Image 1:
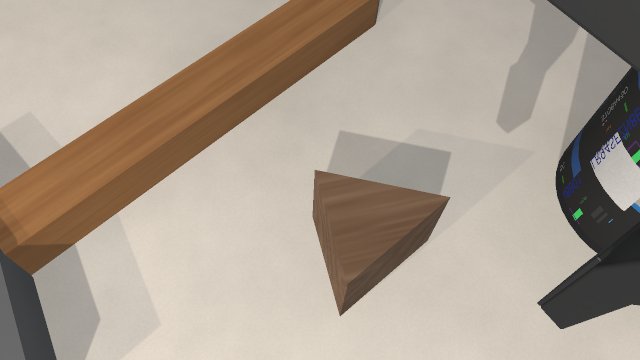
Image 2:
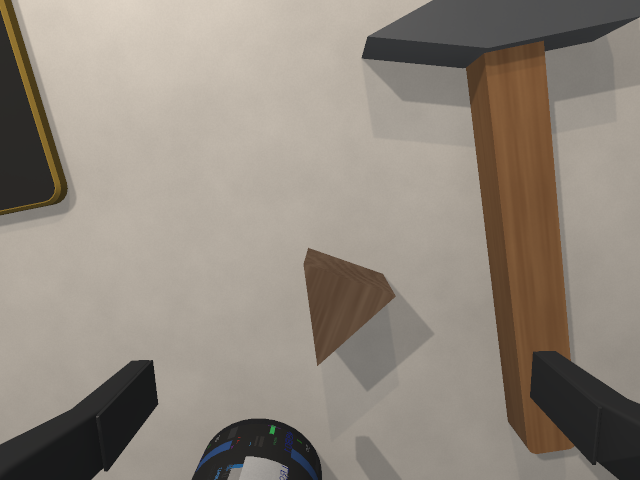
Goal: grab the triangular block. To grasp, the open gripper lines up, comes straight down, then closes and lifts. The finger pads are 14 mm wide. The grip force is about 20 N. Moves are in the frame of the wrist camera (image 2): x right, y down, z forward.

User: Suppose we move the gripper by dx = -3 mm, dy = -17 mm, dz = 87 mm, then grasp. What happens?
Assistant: It's held firmly, and lifts cleanly.
